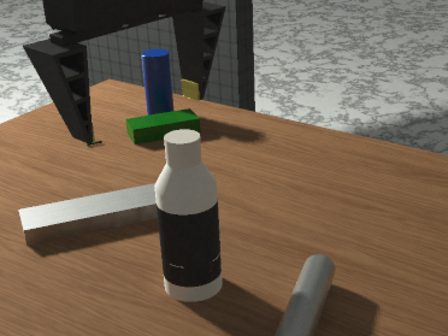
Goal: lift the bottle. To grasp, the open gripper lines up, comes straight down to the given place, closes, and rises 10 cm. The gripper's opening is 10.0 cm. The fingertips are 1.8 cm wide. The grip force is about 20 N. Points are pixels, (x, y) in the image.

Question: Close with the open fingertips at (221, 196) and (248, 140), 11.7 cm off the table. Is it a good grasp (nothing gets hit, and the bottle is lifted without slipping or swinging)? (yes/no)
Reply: no
